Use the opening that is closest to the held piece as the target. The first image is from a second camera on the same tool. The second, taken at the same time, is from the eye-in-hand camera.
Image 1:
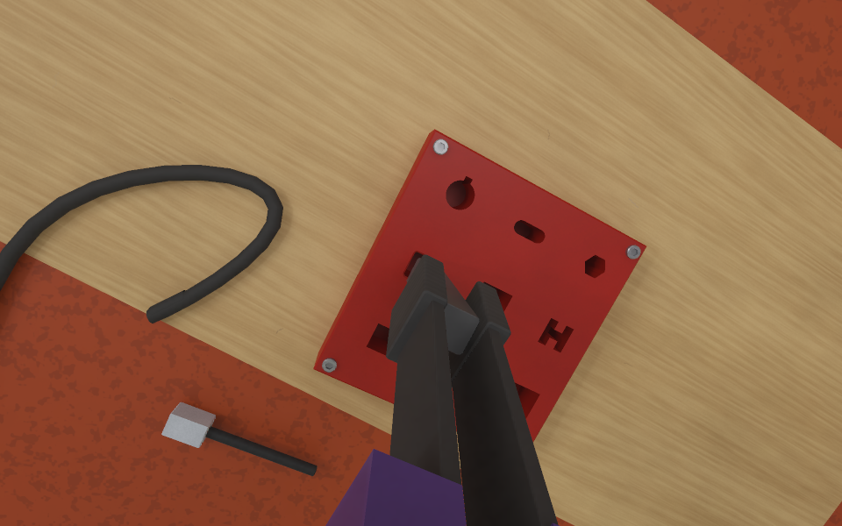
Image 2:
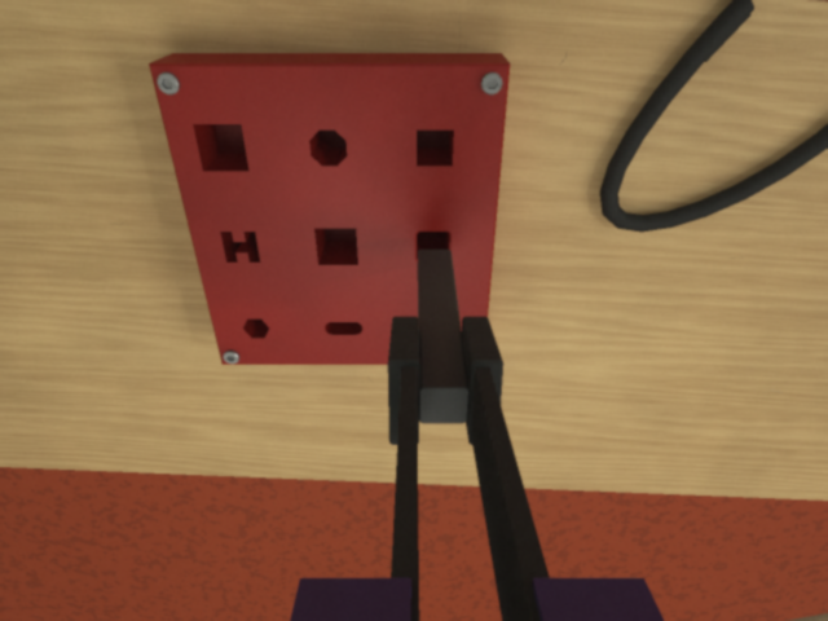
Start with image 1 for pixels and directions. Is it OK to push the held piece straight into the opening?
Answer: Yes. It's lined up and straight, so push it straight in.
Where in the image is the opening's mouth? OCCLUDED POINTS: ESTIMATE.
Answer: (421, 269)
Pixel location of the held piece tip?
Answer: (424, 275)
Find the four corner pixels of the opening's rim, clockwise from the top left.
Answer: (415, 251), (439, 263), (427, 287), (403, 275)
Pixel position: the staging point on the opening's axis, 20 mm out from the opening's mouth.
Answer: (426, 278)
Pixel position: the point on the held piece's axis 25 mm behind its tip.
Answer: (431, 289)
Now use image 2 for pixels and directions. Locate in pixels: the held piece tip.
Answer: (434, 264)
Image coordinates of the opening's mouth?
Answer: (432, 247)
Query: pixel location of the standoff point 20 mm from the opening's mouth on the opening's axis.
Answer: (434, 274)
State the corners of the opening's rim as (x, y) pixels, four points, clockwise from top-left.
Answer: (416, 232), (449, 232), (448, 261), (416, 261)
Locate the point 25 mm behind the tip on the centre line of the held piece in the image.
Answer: (436, 303)
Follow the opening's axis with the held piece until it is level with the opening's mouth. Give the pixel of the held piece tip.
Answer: (433, 247)
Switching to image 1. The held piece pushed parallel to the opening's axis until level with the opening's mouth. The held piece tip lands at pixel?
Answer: (421, 269)
